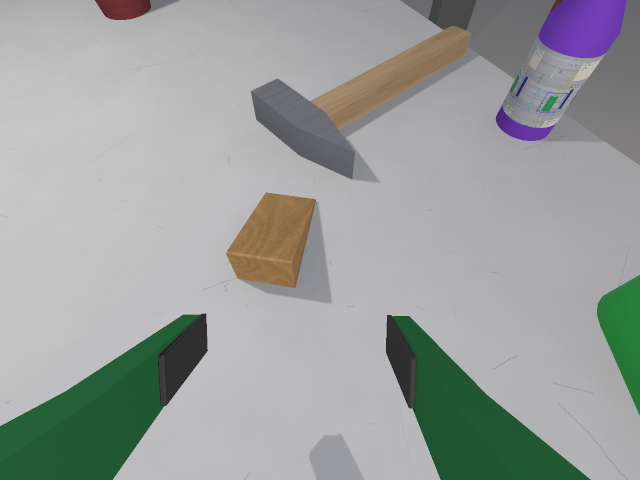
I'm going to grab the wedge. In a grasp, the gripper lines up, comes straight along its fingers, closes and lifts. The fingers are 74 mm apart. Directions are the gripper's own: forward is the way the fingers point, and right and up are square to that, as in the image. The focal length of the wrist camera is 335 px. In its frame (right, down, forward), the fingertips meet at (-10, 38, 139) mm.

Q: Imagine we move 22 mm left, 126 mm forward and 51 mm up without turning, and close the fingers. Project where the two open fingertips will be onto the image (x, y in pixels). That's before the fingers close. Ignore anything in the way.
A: (231, 203) and (328, 203)

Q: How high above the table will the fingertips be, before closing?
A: 13 mm

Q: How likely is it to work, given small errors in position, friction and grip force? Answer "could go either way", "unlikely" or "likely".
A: likely
